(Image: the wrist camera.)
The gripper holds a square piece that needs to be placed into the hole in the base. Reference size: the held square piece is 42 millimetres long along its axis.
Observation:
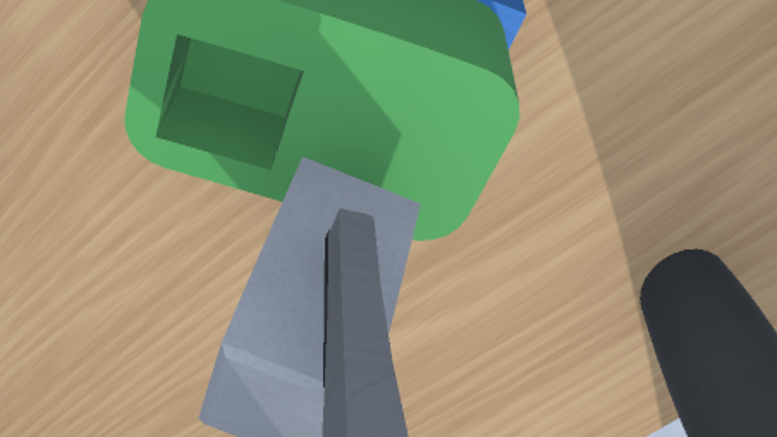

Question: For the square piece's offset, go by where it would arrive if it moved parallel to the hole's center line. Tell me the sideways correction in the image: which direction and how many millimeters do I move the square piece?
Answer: Left, 24 mm
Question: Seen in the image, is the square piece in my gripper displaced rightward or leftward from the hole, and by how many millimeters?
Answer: Rightward, 24 mm
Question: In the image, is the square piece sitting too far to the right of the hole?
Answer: Yes
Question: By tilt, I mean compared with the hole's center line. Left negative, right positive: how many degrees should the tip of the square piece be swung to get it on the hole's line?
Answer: -8°
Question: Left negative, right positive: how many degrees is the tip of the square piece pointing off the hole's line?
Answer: 8°
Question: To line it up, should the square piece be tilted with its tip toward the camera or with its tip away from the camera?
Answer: Tilt it 4° with its tip away from the camera.
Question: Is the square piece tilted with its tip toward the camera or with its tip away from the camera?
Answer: It's tilted 4° with its tip toward the camera.
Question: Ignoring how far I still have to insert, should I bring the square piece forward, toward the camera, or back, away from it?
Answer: I should bring it forward.
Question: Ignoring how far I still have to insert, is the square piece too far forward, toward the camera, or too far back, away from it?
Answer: It's too far back.
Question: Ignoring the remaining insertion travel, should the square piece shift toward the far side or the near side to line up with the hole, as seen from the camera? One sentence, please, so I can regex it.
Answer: It should shift toward the near side.
